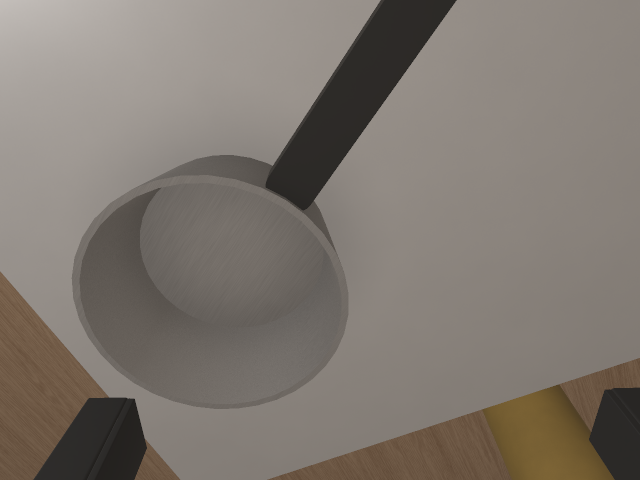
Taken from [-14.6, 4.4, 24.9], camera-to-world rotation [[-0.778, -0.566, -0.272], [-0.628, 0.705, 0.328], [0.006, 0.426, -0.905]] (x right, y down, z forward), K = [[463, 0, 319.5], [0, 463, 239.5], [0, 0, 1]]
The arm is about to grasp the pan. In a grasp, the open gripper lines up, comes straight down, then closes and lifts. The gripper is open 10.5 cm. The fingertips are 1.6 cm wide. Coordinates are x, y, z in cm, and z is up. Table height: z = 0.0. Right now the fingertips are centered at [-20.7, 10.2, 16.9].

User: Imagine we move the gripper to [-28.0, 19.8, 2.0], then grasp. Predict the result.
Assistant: The fingers miss it, and close on air.

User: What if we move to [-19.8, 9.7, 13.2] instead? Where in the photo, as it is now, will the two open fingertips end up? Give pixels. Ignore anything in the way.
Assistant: [167, 303] and [521, 296]

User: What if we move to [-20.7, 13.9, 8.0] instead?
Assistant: [168, 311] and [411, 306]

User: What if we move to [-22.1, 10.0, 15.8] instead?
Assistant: [209, 409] and [610, 401]

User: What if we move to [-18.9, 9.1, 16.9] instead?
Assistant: [93, 356] and [584, 347]

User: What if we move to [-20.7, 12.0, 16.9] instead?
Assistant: [104, 466] and [533, 458]

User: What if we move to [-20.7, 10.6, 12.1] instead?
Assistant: [185, 316] and [504, 310]
